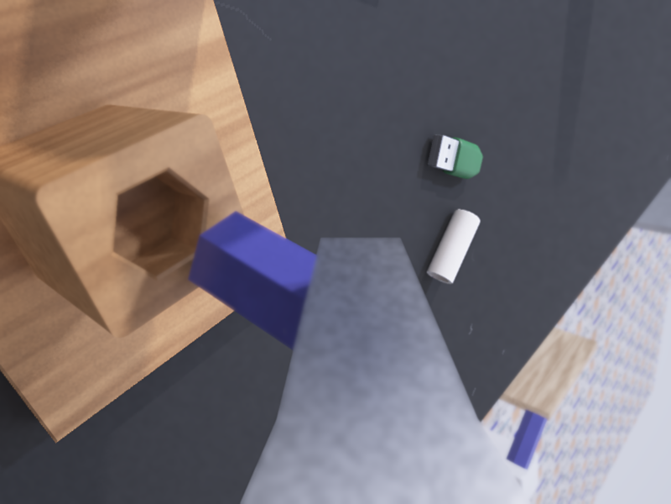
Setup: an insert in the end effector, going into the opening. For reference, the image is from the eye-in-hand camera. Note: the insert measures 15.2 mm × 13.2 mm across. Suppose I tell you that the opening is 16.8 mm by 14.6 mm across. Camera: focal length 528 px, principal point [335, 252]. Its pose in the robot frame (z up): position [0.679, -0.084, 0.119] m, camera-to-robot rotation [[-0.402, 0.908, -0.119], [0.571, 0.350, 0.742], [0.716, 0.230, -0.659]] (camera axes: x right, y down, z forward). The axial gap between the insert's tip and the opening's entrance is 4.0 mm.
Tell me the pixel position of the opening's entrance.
[163, 225]

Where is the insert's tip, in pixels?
[223, 253]

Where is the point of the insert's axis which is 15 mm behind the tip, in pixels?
[292, 295]

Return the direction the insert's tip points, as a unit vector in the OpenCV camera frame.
[-0.79, -0.42, 0.44]

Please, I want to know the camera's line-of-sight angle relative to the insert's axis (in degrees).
53°

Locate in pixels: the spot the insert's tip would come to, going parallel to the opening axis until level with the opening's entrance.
[210, 248]

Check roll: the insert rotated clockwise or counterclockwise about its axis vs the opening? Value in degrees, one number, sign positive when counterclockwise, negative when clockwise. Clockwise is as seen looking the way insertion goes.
0

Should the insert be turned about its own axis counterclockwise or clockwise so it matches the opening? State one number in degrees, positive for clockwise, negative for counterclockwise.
0

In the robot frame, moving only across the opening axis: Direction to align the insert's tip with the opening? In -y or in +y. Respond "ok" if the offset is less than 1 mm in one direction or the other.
-y

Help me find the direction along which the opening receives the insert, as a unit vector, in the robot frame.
[0.00, 0.00, -1.00]

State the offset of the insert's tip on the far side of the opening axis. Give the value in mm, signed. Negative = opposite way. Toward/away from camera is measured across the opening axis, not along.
10

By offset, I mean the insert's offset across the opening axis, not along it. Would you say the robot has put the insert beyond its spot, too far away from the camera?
Yes

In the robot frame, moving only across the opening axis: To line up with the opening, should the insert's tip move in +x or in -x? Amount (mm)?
0 mm

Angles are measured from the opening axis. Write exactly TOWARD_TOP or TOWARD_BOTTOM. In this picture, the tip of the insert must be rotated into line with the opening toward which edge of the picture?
TOWARD_BOTTOM

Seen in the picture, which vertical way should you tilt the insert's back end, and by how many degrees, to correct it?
Up, 8°

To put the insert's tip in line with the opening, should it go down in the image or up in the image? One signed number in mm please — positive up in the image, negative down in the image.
1

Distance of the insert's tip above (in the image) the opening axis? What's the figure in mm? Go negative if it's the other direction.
-1

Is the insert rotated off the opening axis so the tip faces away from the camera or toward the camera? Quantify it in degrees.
toward, 15°

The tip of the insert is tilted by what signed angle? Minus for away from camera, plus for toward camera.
+15°

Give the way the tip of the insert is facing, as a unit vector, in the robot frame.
[-0.12, -0.27, -0.96]

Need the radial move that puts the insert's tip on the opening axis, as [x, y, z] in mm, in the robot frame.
[-0.1, -9.9, 0.0]

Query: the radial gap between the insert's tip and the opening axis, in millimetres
10 mm
